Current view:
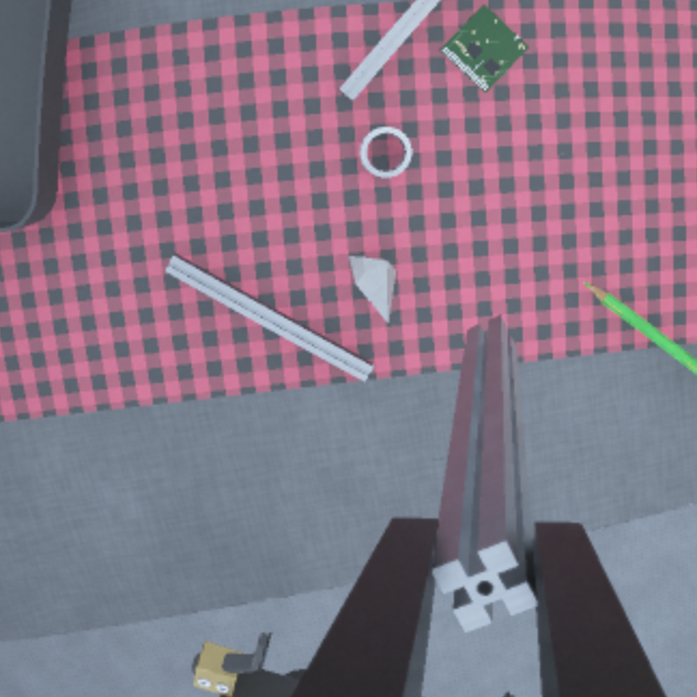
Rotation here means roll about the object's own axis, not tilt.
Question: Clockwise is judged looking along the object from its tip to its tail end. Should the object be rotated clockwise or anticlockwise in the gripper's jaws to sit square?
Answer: Anticlockwise
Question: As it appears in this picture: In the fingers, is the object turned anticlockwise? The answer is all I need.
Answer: Yes
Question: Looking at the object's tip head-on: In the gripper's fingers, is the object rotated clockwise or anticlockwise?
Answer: Clockwise
